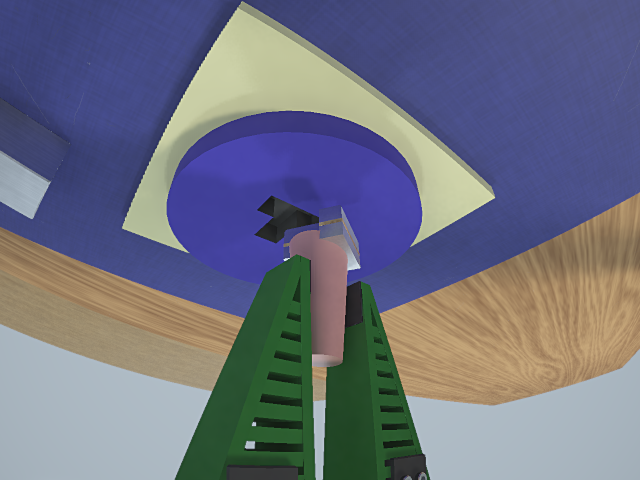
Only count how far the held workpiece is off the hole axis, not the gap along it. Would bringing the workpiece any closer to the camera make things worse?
Yes
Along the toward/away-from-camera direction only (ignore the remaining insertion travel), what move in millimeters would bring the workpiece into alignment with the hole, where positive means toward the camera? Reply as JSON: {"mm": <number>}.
{"mm": -13.5}
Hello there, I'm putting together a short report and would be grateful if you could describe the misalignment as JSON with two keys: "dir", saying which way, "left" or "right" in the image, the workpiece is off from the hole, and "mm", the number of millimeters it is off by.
{"dir": "right", "mm": 14.0}
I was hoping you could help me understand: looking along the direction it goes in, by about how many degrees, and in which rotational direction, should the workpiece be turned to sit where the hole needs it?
33° counterclockwise
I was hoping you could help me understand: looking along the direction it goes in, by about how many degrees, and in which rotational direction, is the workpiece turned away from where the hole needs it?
33° clockwise
